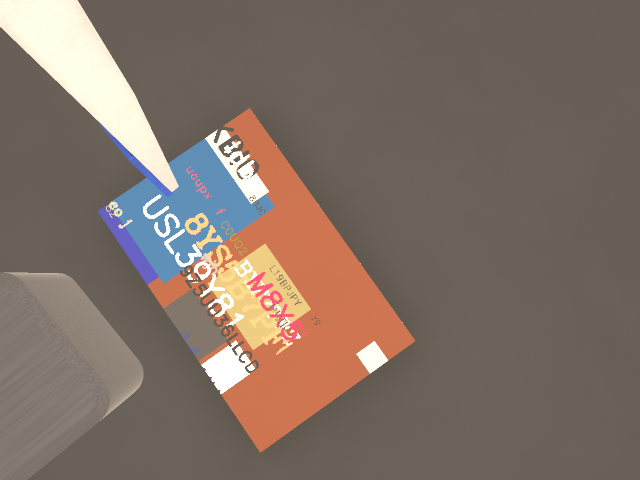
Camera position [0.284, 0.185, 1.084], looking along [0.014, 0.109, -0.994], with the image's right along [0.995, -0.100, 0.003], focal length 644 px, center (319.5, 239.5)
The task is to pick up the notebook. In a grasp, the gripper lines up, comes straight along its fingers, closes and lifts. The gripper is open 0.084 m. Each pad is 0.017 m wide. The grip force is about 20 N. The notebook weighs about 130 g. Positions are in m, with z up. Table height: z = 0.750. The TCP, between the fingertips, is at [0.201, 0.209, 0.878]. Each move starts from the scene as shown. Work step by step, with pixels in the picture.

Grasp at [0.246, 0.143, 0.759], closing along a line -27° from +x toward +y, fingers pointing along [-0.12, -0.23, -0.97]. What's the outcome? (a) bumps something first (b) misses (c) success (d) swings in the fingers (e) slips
Open fingertips: [172, 372] and [330, 435]
Their height above the table: 0.009 m
Way in: clear.
The fingers overlap it by 0.006 m from their tips.
They meet a corner or a slope.
That's too steep for friction to hold.
Answer: e

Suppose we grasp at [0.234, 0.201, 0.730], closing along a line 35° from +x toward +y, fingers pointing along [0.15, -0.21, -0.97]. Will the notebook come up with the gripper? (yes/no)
Open fingertips: [166, 342] and [284, 242]
Their height above the table: -0.020 m
Way in: a finger hits the notebook at [259, 209].
Answer: no
